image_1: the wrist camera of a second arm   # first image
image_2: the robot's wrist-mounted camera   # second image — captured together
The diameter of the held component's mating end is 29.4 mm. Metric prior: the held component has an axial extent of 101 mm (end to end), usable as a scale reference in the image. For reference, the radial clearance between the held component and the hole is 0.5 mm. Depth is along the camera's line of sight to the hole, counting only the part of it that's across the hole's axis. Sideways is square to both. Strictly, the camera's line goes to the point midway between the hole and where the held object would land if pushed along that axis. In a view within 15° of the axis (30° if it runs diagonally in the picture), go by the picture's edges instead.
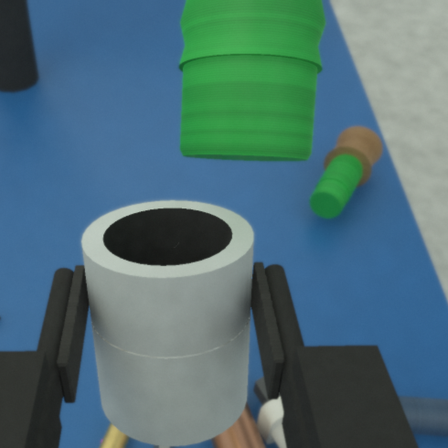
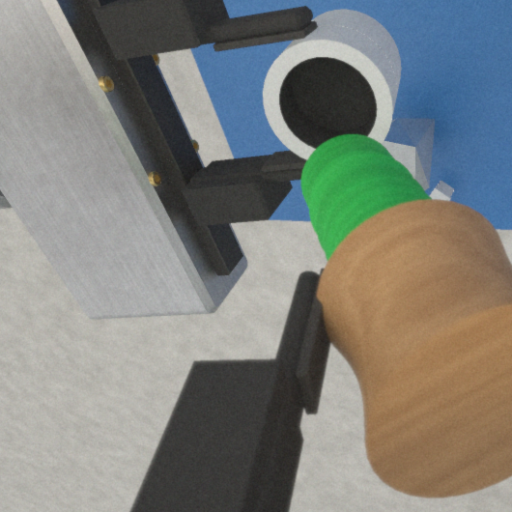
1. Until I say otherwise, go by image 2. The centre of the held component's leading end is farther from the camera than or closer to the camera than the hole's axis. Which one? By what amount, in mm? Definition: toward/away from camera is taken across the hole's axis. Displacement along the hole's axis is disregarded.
Farther, 12 mm

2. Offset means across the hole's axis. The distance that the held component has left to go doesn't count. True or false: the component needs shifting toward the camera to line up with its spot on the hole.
True

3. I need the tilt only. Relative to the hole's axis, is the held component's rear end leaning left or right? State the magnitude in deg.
Right, 19 degrees

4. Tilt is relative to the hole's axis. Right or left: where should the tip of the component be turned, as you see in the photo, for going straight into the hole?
right
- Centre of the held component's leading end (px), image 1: [244, 158]
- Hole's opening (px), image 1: [167, 234]
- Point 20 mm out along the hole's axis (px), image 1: [164, 151]
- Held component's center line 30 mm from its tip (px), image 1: [252, 19]
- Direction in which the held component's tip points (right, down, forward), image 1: [-0.04, 0.99, 0.14]
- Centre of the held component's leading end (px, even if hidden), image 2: [348, 178]
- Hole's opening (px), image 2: [328, 106]
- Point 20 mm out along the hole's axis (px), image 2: [317, 129]
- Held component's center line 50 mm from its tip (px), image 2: [399, 261]
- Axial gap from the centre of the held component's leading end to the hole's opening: 17 mm
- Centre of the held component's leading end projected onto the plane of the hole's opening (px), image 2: [355, 157]
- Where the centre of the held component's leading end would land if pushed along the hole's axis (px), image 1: [242, 224]

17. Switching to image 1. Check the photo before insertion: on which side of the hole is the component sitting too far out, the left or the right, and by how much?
The right, 18 mm
